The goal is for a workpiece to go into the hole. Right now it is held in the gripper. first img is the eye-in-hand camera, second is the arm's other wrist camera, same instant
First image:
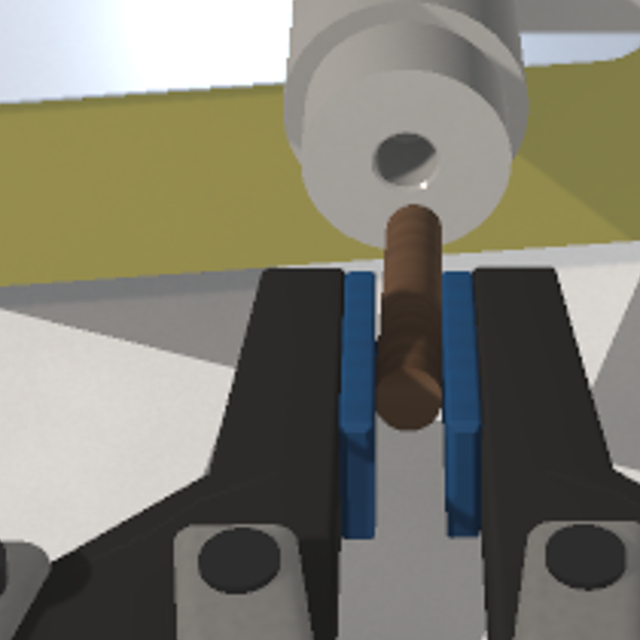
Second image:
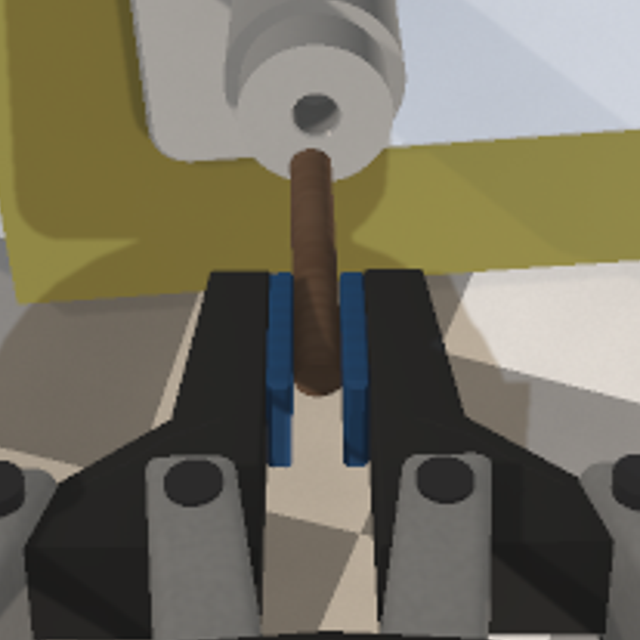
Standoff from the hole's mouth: 10.6 mm
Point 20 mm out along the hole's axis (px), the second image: (316, 210)
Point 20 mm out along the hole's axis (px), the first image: (407, 303)
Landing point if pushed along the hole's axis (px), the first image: (413, 160)
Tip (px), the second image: (310, 164)
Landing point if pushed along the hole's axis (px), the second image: (310, 116)
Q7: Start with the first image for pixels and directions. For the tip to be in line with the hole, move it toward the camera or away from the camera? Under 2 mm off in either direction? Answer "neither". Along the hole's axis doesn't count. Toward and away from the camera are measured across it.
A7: neither
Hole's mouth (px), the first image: (406, 162)
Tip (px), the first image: (414, 230)
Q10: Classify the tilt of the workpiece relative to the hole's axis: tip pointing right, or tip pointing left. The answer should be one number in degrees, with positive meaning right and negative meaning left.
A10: 1
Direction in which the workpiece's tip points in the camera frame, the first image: [0.00, -0.18, 0.98]
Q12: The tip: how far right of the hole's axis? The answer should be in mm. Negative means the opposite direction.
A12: 0.6
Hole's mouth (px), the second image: (315, 115)
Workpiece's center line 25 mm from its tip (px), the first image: (409, 372)
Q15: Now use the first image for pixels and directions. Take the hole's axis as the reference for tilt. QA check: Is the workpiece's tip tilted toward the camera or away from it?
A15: The tip is tilted 12° away from the camera.
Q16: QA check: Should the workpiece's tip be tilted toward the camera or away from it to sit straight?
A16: The tip should be tilted 12° toward the camera.
